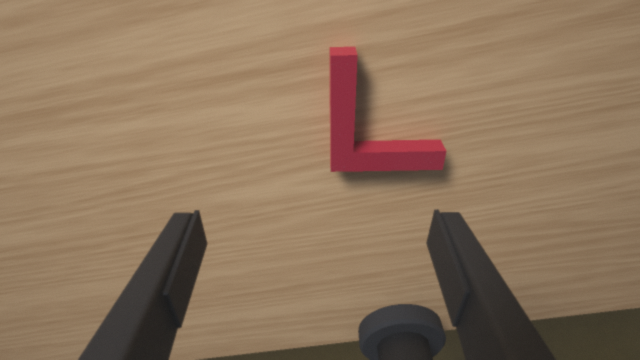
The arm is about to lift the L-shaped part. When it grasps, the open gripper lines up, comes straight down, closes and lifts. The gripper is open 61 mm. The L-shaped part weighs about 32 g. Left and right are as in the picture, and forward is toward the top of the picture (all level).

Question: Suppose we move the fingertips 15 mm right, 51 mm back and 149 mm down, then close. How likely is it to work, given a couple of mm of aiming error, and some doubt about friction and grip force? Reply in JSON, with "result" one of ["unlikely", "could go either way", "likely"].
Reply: {"result": "likely"}

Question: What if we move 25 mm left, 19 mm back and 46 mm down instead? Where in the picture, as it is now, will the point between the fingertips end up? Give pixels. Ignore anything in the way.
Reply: (255, 181)

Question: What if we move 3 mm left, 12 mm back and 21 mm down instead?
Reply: (309, 210)
